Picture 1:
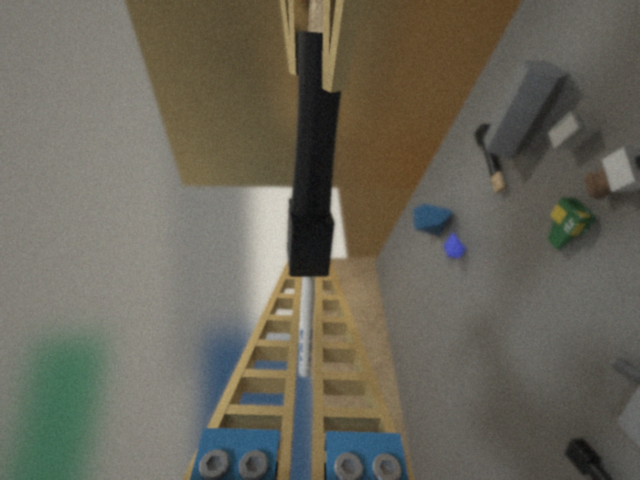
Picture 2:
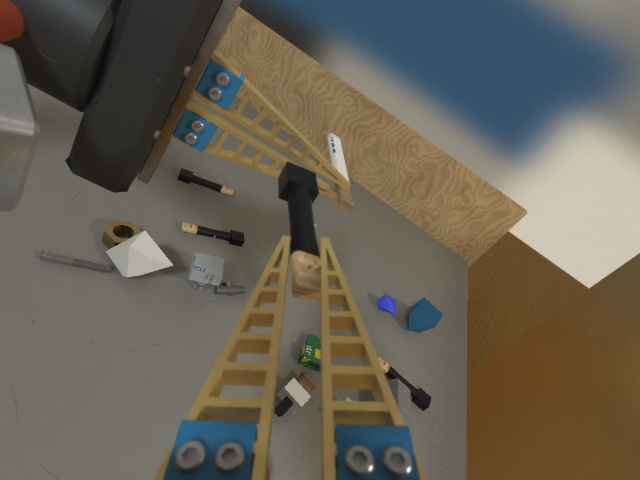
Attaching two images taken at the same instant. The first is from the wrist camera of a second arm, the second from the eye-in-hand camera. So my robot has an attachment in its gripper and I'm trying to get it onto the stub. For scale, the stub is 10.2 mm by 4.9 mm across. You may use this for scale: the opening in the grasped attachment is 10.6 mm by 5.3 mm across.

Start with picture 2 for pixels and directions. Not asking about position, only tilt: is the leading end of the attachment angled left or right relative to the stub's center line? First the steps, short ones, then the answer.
Leading end at x=296, y=175
50 mm back along its center line: x=303, y=239
If it were straight, that would be at x=296, y=232
The difference has a component of 6.2 px right
At about 2.37 px/mm, that's 6.2 / 2.37 = 2.6 mm
Its rear end leans asin(2.6 / 50) = 3° that way, so its leading end points left
Answer: Left
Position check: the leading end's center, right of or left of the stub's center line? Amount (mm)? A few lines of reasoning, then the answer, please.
Leading end at x=296, y=175, stub at x=346, y=206
Gap along the axis ≈ 1.6 mm
Pushed straight on, it lands at x=296, y=174
Its miss has a component of 45.9 px left
Scale that way ≈ 1.82 px/mm
Offset = 45.9 / 1.82 = 25.2 mm
Answer: Left, 25.2 mm
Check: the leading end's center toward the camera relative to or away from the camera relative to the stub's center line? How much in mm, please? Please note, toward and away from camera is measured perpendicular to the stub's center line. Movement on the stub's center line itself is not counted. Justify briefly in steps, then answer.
Picture 2: leading end at x=296, y=175, stub at x=346, y=206
Picture 1: leading end at x=306, y=261, stub at x=311, y=210
Let g be the gap along the axis, d the offset away from picture 2's camera, and s the offset to the right in picture 2
s ≈ -25.2 mm
In picture 2 it looks -20.8 mm out along the axis: 0.54 g + 0.83 d + 0.09 s = -20.8
In picture 1 it looks -15.8 mm out along the axis: 0.86 g + 0.33 d + 0.38 s = -15.8
Solving: g = 1.8 mm, d = -23.5 mm
Answer: Toward, 23.5 mm
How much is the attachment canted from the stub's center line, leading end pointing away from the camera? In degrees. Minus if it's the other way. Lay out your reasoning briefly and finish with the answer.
Leading end at x=296, y=175
50 mm back along its center line: x=303, y=239
If it were straight, that would be at x=296, y=232
The difference has a component of 8.8 px away from the camera
At about 1.91 px/mm, that's 8.8 / 1.91 = 4.6 mm
Its rear end leans asin(4.6 / 50) = 5° that way, so its leading end points toward the camera
Answer: -5
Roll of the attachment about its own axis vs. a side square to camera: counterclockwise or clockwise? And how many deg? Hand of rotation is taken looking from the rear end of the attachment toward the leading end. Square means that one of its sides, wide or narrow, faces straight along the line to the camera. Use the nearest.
Clockwise, 32°
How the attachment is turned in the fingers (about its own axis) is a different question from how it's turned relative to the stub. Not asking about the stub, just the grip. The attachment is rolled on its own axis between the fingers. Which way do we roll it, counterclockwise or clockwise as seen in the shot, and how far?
Counterclockwise, 26°
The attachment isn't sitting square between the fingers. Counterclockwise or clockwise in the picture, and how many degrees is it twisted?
Clockwise, 26°
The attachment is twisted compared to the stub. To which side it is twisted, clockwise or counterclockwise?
Counterclockwise
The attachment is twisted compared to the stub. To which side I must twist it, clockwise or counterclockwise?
Clockwise
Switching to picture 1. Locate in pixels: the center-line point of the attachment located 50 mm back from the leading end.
x=320, y=88
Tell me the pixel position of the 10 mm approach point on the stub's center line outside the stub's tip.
x=312, y=187
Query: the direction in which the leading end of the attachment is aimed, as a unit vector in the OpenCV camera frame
[-0.08, 0.87, 0.48]
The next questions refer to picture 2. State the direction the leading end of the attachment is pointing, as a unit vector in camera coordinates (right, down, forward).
[-0.10, -0.67, 0.73]
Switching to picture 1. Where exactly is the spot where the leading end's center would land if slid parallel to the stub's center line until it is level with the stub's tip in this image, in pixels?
x=306, y=265
